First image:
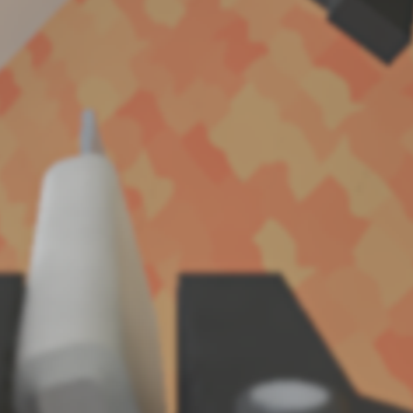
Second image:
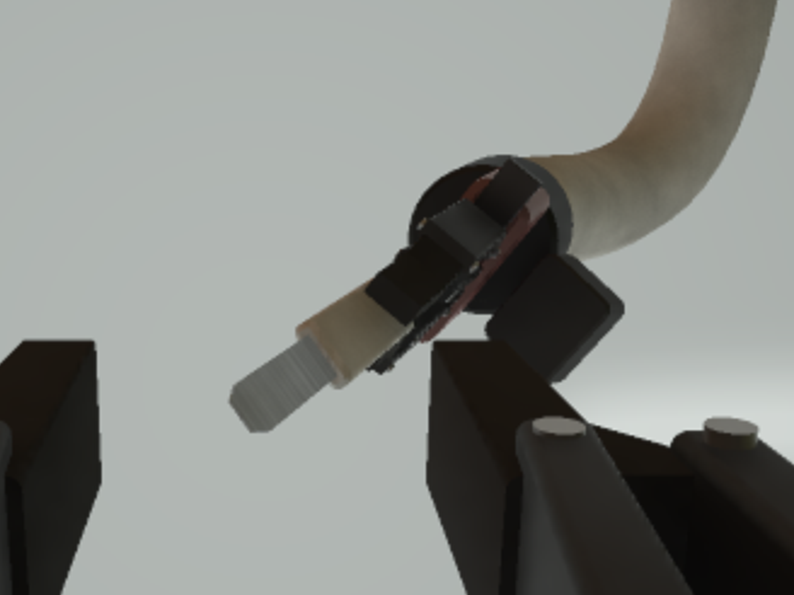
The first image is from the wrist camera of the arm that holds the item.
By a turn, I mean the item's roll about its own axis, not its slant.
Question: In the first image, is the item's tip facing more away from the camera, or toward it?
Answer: Away
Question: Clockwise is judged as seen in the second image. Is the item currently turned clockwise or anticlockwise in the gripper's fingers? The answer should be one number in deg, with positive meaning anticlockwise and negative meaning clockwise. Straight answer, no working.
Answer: -15
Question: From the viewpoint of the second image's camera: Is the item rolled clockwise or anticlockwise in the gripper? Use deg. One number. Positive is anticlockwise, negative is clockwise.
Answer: -15
